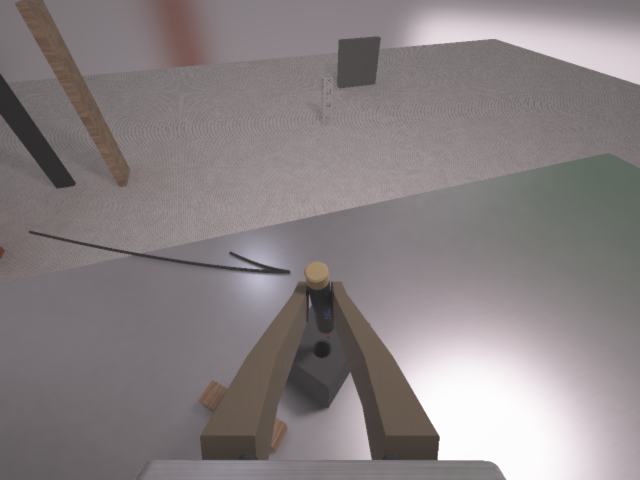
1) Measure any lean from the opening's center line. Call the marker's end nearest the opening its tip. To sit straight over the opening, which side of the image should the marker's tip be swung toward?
Left

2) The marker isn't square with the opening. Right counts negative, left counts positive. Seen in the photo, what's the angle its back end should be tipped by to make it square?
-5°

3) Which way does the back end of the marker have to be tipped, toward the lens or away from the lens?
Away from the lens

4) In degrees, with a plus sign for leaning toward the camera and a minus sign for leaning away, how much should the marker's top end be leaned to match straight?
-7°

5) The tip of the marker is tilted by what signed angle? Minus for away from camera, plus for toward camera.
-7°

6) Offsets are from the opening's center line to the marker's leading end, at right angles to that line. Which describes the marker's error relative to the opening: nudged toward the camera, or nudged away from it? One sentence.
It's nudged away from the camera.

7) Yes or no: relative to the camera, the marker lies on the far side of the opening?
Yes

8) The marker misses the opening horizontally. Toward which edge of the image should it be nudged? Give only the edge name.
left

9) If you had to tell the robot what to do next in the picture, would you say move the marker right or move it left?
I'd say move it left.

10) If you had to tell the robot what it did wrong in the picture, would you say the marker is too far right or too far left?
I'd say it's too far right.
